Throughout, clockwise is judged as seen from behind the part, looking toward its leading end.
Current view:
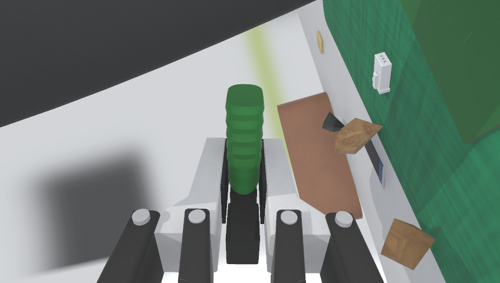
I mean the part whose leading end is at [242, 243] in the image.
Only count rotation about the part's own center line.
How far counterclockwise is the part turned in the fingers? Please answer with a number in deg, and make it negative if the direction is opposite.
0
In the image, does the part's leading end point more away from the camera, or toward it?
Away
